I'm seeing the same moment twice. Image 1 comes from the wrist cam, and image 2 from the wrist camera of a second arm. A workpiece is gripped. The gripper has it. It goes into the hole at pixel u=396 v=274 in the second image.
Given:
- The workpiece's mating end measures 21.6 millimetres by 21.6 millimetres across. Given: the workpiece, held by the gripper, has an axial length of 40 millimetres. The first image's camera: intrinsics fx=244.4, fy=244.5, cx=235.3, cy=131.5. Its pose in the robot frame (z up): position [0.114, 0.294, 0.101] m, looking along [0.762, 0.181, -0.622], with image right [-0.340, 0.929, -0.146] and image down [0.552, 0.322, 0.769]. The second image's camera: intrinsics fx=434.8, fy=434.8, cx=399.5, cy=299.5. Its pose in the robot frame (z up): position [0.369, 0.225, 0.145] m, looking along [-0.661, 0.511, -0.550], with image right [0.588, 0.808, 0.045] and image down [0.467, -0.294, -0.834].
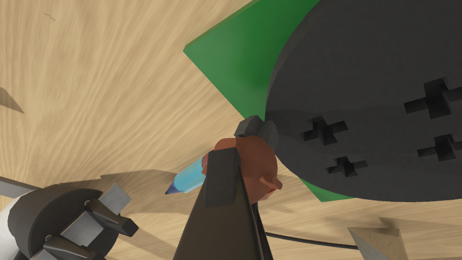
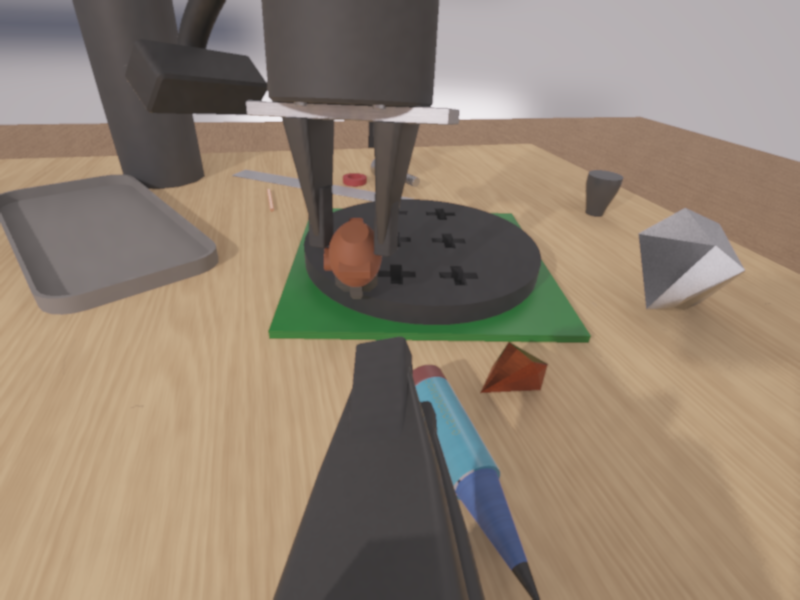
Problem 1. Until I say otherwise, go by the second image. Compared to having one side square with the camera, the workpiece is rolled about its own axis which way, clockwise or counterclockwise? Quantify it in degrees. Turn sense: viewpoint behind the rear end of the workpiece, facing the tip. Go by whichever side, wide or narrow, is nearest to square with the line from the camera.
Clockwise, 3°
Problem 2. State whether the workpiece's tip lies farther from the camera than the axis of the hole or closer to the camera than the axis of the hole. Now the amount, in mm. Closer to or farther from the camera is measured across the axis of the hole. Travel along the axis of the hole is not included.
Closer, 22.5 mm
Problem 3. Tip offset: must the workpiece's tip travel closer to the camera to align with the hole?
No
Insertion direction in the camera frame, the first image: [0.15, -0.77, 0.62]
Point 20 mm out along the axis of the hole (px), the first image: (326, 165)
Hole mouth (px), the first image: (322, 131)
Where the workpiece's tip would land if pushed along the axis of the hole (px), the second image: (357, 294)
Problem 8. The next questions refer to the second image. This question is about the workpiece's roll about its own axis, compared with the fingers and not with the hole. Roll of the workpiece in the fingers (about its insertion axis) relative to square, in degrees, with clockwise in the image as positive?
-20°
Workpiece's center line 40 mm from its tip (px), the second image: (354, 232)
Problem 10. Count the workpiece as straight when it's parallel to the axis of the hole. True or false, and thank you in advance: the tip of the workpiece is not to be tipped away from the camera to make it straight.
True
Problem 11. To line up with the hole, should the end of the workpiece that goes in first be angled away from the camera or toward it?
toward
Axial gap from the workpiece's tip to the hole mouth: 3.3 mm
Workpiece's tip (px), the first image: (262, 123)
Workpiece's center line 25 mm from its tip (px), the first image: (243, 168)
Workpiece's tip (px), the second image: (357, 288)
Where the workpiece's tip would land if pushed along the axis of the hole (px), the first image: (262, 119)
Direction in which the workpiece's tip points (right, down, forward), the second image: [-0.04, 0.64, 0.77]
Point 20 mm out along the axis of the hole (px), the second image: (397, 243)
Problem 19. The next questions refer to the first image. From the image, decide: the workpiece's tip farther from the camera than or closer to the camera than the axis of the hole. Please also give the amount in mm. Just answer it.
Closer, 9.9 mm
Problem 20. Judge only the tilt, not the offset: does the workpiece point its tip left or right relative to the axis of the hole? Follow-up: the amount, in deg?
Right, 15°
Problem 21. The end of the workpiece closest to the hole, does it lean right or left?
It leans right.
